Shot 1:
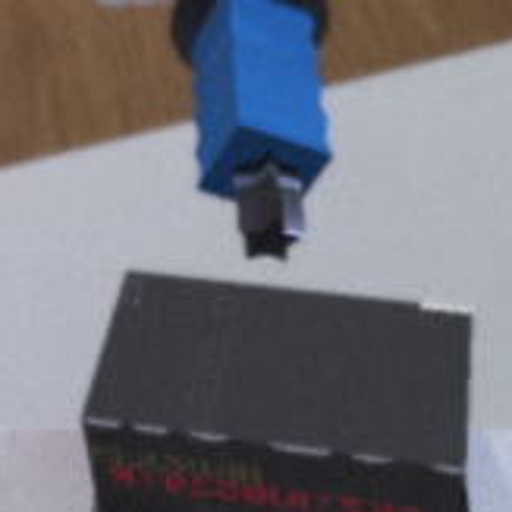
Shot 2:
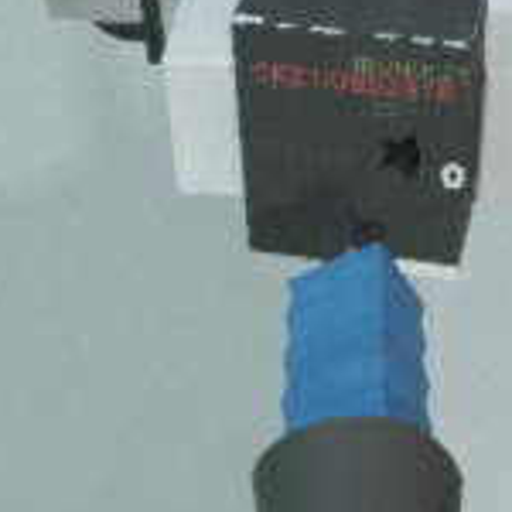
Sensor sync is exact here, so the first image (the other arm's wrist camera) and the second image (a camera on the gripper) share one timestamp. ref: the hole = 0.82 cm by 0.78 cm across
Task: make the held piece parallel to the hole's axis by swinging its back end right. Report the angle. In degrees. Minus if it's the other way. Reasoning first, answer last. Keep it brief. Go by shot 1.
Tip at (270, 242)
30 mm back along its center line: (253, 67)
If it were straight, that would be at (305, 68)
The difference has a component of 51.0 px left
At about 7.97 px/mm, that's 51.0 / 7.97 = 6.4 mm
Its back end leans asin(6.4 / 30) = 12° that way, so its tip points right
Final answer: 12
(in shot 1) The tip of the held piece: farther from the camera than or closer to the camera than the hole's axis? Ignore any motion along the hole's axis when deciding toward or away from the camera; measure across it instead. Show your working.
Shot 1: tip at (270, 242), hole at (220, 403)
Shot 2: tip at (356, 231), hole at (403, 156)
Let g be the gap along the axis, d the offset away from shot 1's camera, and s the offset to the right in shot 1
s ≈ 1.7 mm
In shot 1 it looks 17.8 mm out along the axis: 0.82 g - 0.57 d = 17.8
In shot 2 it looks 10.2 mm out along the axis: 0.62 g + 0.73 d + 0.29 s = 10.2
Solving: g = 19.5 mm, d = -3.2 mm
Final answer: closer
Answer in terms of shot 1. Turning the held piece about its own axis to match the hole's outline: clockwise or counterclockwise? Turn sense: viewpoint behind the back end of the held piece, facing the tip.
clockwise
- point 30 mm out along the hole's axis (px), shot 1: (265, 191)
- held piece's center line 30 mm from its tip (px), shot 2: (357, 418)
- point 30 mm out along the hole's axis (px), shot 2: (355, 311)
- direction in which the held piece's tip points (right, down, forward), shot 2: [0.02, -0.69, 0.72]
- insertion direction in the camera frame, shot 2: [0.24, -0.68, 0.70]
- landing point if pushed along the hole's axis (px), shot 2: (387, 136)
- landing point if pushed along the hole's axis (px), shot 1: (241, 387)
